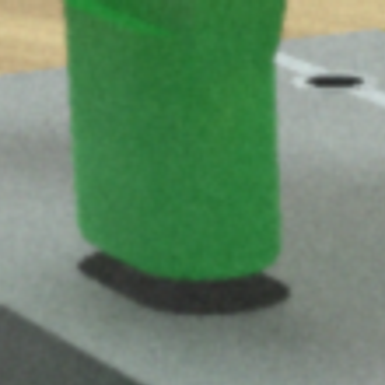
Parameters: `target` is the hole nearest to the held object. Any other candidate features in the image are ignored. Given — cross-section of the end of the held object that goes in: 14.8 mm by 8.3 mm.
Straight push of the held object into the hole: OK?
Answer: Yes. It's lined up and straight, so slide it straight in.
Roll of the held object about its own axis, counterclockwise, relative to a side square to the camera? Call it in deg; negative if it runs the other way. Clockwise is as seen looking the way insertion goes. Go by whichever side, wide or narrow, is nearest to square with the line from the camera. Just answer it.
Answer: 26.6
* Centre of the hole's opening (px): [183, 278]
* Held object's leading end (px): [178, 246]
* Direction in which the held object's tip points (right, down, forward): [-0.02, 0.91, 0.42]
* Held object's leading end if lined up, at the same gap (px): [181, 245]
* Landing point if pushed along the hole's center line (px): [180, 279]
